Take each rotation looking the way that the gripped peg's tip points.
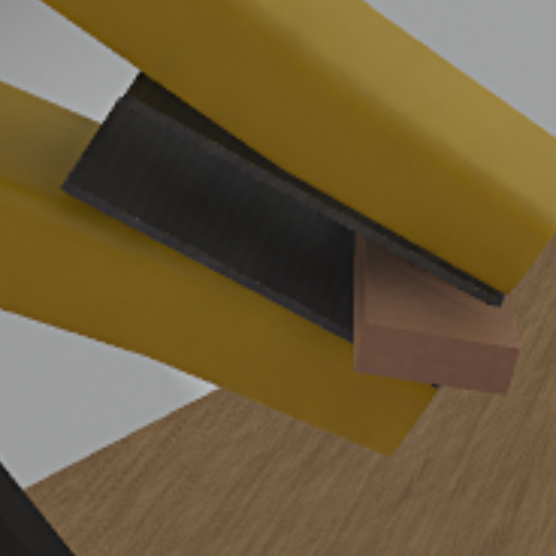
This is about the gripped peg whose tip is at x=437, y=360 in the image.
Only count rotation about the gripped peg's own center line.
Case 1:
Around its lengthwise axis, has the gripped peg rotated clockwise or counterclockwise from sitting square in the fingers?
clockwise
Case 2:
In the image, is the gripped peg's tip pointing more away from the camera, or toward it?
toward
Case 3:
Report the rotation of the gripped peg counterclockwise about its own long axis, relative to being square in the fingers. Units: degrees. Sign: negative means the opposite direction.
-18
